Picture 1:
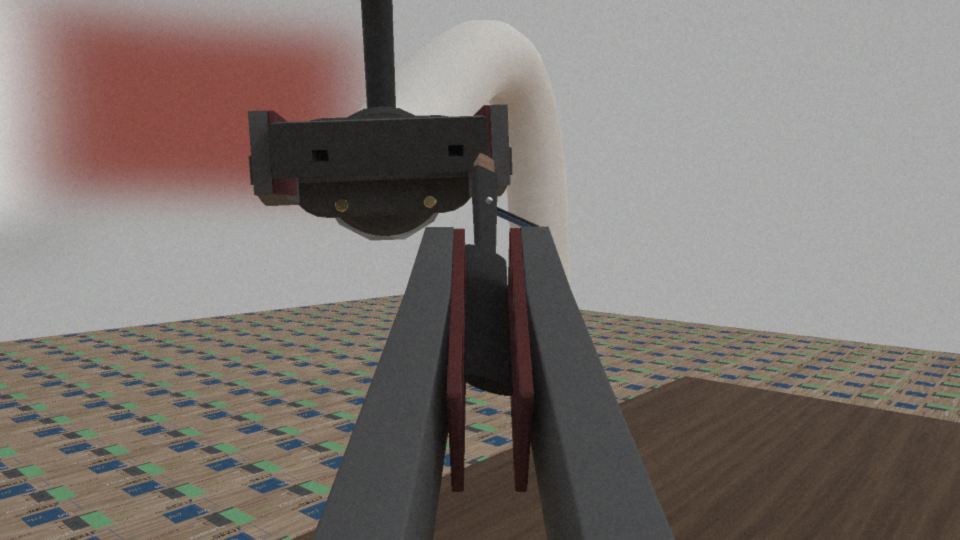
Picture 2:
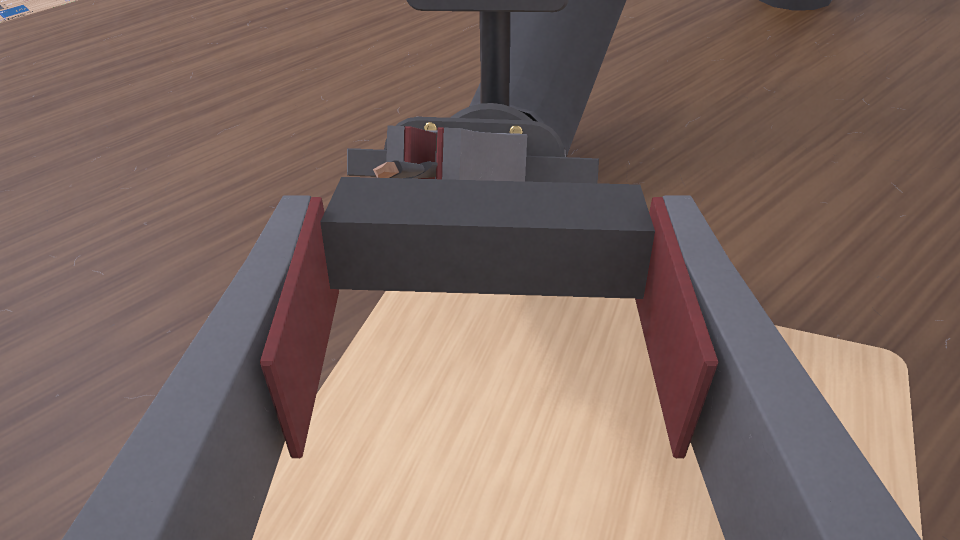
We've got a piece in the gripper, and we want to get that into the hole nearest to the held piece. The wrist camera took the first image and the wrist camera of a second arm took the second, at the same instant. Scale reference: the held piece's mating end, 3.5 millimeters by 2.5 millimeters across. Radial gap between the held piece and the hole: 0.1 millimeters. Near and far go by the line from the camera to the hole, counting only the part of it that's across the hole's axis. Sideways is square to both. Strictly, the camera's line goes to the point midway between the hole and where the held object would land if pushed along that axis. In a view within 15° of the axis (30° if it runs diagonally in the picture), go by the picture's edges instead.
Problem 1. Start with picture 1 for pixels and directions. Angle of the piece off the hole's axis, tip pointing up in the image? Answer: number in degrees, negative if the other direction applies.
26

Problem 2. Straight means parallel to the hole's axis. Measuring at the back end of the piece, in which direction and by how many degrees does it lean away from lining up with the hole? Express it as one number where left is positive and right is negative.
+5°

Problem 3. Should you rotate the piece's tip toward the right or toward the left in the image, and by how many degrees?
Toward the left, 5°
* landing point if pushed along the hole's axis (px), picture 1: (476, 151)
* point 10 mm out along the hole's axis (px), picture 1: (458, 153)
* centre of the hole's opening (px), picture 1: (455, 151)
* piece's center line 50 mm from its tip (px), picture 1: (486, 311)

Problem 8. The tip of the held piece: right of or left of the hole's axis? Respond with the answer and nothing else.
right

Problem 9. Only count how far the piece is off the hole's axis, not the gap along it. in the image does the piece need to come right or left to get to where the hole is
left
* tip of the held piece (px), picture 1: (484, 156)
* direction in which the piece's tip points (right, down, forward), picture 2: [-0.13, 0.14, -0.98]
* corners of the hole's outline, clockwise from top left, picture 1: (448, 145), (463, 145), (463, 156), (448, 157)
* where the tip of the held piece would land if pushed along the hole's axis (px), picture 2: (362, 217)
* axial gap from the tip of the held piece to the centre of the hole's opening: 19.3 mm

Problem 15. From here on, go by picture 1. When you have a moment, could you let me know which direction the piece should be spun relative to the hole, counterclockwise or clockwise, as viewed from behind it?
Counterclockwise

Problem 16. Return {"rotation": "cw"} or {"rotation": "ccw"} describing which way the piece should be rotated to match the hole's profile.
{"rotation": "ccw"}
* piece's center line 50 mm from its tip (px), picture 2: (429, 170)
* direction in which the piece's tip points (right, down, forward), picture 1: [0.00, -0.63, 0.78]

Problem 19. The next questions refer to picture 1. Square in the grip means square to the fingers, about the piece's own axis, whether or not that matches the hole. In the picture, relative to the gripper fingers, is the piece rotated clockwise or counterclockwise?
It's rotated clockwise.

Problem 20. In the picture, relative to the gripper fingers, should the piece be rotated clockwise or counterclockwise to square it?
It should be rotated counterclockwise.
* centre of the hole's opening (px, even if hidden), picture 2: (389, 217)
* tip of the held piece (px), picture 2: (380, 170)
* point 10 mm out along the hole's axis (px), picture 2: (397, 191)

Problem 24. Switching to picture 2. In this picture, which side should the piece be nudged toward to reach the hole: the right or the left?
It should be nudged toward the right.
